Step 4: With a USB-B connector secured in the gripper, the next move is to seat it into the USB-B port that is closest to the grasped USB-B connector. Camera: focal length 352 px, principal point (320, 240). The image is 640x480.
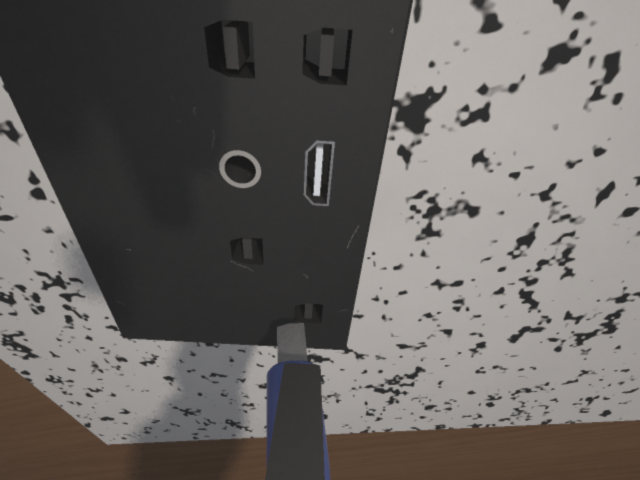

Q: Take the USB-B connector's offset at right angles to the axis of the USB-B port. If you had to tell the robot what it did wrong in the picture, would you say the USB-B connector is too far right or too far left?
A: I'd say it's too far left.
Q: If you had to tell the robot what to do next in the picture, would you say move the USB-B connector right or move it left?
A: I'd say move it right.
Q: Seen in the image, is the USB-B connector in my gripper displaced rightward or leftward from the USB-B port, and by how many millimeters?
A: Leftward, 4.8 mm
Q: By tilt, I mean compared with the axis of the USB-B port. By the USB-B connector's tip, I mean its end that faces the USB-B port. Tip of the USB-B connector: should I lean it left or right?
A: Right.
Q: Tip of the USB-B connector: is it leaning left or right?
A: Left.
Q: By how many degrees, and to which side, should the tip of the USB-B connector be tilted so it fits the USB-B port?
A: 8° to the right
